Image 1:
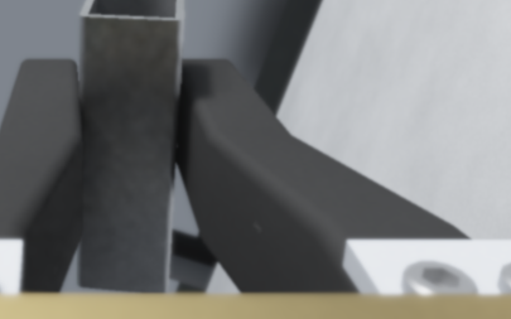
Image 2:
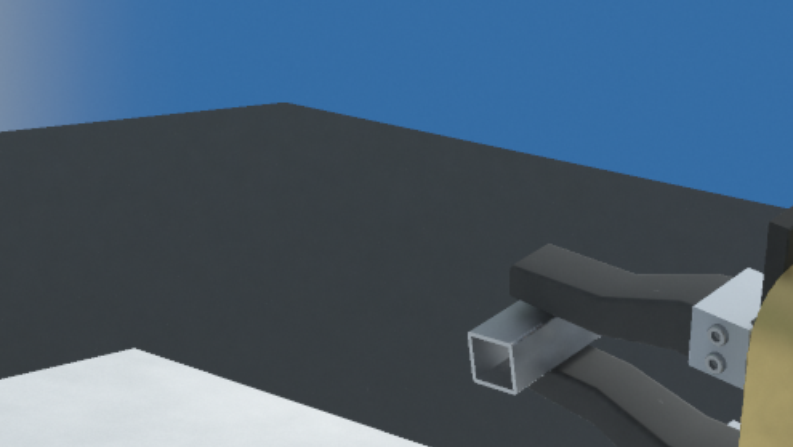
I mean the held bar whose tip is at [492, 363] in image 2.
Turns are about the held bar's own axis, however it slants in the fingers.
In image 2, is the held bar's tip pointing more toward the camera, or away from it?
Toward
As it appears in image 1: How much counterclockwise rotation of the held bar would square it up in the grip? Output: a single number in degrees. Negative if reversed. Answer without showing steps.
9
